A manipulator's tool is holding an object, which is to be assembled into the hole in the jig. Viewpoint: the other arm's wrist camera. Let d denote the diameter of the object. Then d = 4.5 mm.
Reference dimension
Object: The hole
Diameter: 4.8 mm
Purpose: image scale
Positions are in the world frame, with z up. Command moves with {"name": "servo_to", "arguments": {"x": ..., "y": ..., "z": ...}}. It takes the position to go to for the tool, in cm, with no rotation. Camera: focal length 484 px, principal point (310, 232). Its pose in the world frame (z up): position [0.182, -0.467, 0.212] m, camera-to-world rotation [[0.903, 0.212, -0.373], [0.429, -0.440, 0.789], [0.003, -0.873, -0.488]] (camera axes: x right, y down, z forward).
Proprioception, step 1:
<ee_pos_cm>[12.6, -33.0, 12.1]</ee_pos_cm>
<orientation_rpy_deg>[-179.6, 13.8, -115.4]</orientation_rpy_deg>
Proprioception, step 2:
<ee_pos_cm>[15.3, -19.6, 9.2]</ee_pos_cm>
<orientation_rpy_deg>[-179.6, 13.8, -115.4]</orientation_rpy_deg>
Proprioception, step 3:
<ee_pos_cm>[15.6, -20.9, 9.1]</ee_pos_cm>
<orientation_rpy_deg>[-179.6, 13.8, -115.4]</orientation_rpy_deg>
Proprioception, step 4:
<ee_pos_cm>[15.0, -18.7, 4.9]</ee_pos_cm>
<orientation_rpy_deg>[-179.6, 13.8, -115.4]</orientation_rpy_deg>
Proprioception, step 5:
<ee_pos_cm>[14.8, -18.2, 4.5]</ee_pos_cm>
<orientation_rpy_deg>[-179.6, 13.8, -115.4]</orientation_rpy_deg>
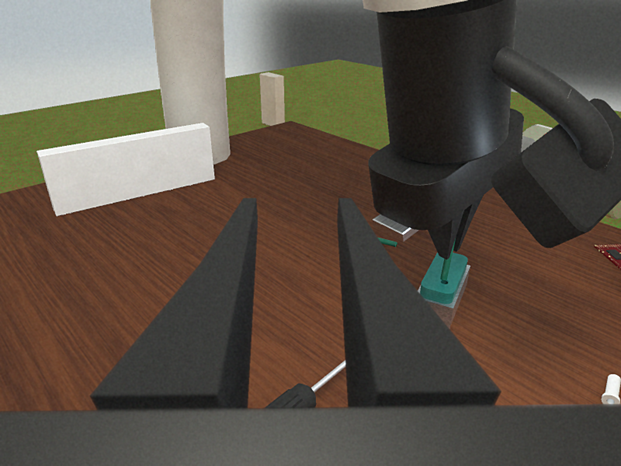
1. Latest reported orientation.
[-179.6, 13.8, -115.4]
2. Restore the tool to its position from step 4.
{"name": "servo_to", "arguments": {"x": 15.0, "y": -18.7, "z": 4.9}}
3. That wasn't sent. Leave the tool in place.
{"name": "servo_to", "arguments": {"x": 14.8, "y": -18.2, "z": 4.5}}
